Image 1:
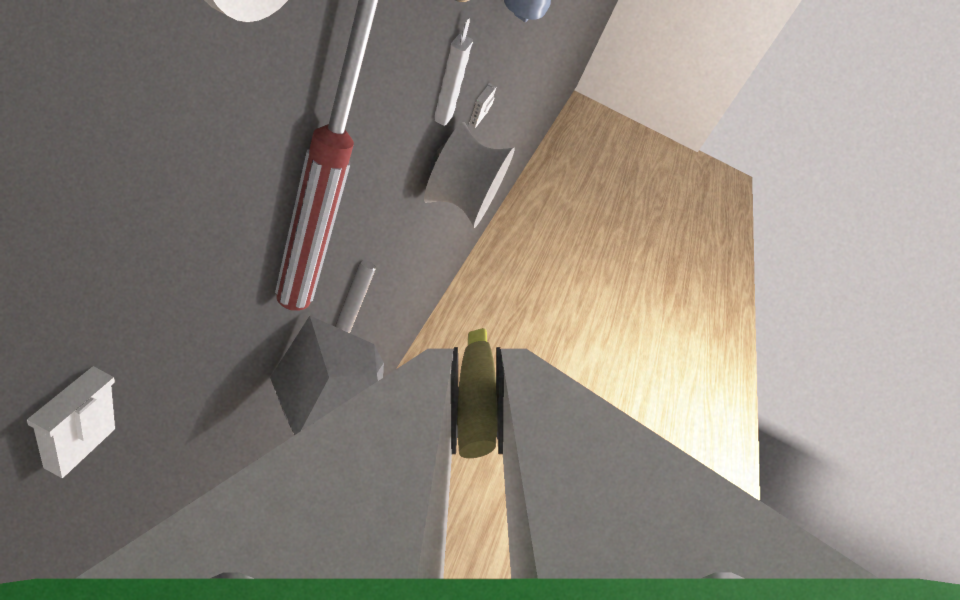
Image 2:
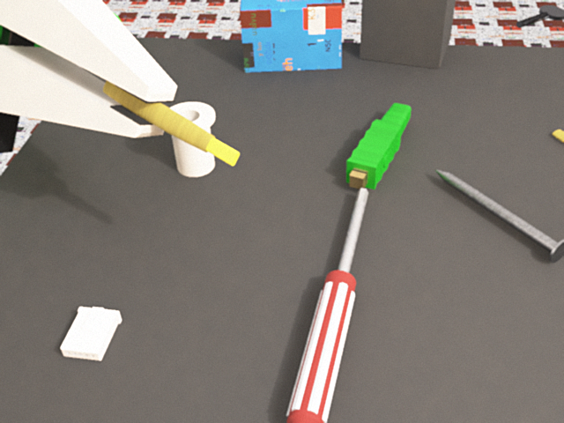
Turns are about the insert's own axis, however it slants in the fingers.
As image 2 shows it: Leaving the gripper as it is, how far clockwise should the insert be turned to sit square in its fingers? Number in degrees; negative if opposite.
-15.5
